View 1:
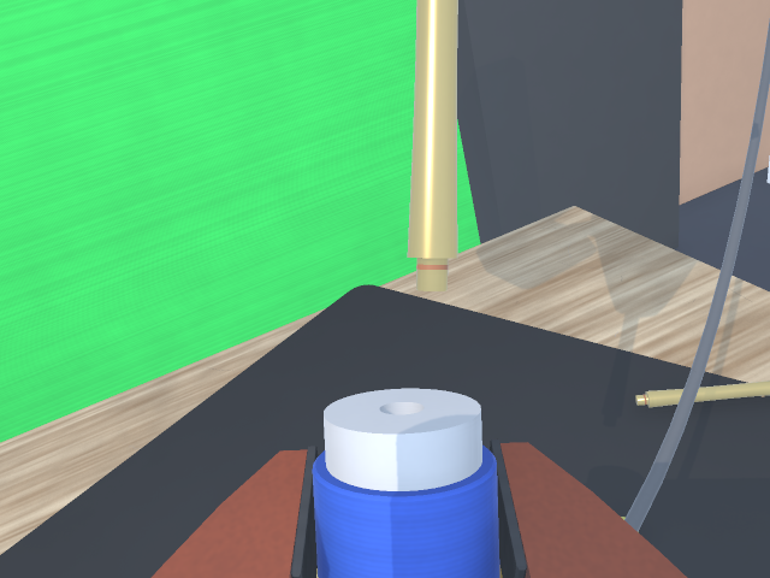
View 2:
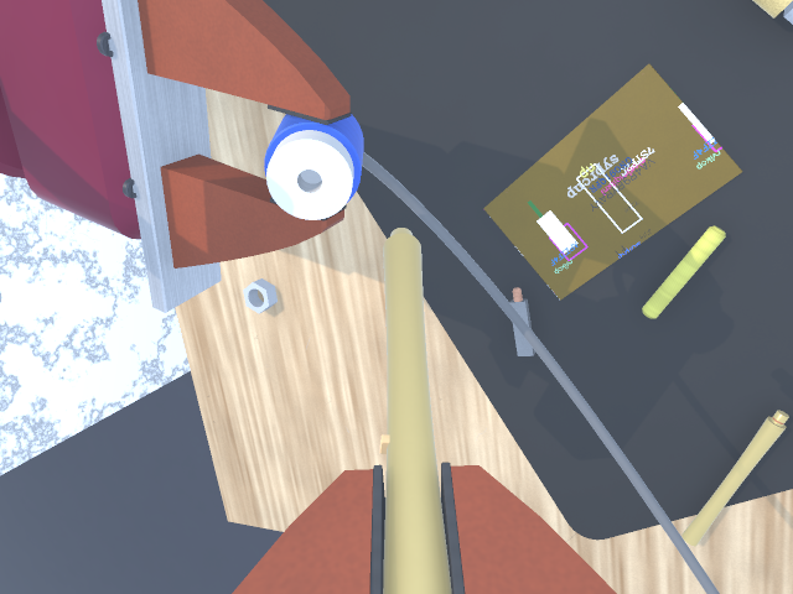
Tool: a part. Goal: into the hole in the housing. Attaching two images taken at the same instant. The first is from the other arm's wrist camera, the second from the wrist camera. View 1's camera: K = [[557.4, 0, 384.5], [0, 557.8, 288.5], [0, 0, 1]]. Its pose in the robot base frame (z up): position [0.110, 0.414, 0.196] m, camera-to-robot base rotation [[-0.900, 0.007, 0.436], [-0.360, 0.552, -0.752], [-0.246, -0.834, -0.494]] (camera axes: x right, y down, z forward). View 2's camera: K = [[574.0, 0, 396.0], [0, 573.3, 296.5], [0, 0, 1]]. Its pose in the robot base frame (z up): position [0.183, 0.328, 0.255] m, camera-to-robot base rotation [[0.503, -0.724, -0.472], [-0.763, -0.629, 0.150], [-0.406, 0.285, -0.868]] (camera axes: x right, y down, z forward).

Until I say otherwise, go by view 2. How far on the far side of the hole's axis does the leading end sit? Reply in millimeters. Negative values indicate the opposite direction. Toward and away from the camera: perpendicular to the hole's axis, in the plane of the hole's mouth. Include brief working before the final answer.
View 2: leading end at (401, 237), hole at (309, 181)
View 1: leading end at (431, 290), hole at (401, 408)
Let g be the gap along the axis, d the offset away from view 2's camera, and s the offset to the right in view 2
s ≈ 19.3 mm
In view 2 it looks 4.7 mm out along the axis: 0.4 g + 0.9 d - 0.19 s = 4.7
In view 1 it looks 16.4 mm out along the axis: 0.96 g - 0.01 d + 0.28 s = 16.4
Solving: g = 11.5 mm, d = 4.2 mm
So: 4.2
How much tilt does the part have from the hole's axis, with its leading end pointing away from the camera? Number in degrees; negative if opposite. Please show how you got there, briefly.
Leading end at (401, 237)
50 mm back along its center line: (410, 443)
If it were straight, that would be at (409, 428)
The difference has a component of 16.0 px away from the camera
At about 5.77 px/mm, that's 16.0 / 5.77 = 2.8 mm
Its rear end leans asin(2.8 / 50) = 3° that way, so its leading end points towards the camera
So: -3
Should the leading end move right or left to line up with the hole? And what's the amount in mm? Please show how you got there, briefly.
Leading end at (401, 237), hole at (309, 181)
Gap along the axis ≈ 11.6 mm
Pushed straight in, it lands at (400, 211)
Its miss has a component of 93.6 px right
Scale that way ≈ 4.84 px/mm
Offset = 93.6 / 4.84 = 19.3 mm
So: 19.3 mm left
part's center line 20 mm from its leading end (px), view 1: (434, 150)
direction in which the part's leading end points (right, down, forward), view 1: [-0.01, 1.00, 0.06]
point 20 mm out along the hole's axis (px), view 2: (296, 225)
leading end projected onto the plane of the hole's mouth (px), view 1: (434, 369)
